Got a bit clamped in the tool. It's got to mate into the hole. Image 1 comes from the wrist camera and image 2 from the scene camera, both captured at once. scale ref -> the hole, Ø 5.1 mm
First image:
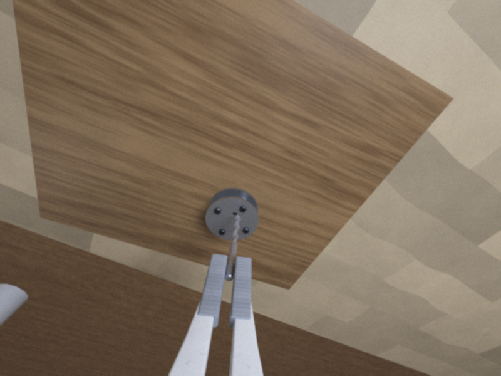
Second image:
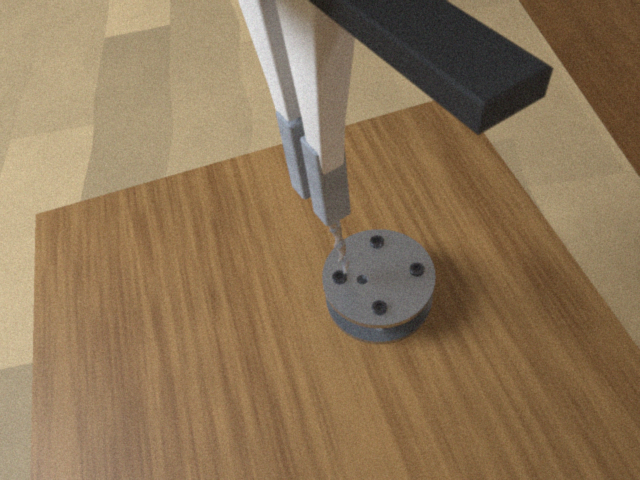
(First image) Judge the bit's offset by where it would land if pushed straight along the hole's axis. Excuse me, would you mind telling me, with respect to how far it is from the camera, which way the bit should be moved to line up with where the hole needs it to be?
Farther from the camera
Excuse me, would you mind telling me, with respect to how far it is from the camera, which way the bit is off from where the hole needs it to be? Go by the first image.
Too near the camera
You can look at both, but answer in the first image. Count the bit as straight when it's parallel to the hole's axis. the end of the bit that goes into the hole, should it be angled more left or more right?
left
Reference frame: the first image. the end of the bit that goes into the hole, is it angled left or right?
right
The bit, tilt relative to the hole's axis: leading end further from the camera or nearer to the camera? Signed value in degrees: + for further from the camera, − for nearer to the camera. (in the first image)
6
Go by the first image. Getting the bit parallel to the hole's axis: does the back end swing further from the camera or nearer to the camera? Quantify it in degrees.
Further, 6°
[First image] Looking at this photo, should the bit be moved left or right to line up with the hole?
It should be moved left.
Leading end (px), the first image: (238, 216)
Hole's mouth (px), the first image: (234, 214)
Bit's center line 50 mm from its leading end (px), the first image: (231, 259)
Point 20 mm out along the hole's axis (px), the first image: (232, 229)
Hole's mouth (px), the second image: (362, 279)
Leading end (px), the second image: (346, 268)
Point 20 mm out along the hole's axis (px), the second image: (360, 254)
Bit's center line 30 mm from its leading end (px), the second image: (336, 231)
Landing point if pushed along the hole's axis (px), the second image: (347, 280)
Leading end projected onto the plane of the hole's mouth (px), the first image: (239, 210)
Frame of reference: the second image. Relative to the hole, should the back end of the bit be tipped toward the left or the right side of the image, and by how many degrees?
Toward the right side, 4 degrees
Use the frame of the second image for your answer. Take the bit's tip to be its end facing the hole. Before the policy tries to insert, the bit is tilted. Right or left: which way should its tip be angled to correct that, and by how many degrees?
Left, 4 degrees
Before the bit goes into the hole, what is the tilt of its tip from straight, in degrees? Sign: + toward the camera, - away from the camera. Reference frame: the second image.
-4°
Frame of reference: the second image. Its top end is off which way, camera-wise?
Toward the camera.
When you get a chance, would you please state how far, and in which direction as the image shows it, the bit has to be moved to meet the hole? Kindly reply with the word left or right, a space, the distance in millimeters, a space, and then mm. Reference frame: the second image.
right 6.6 mm
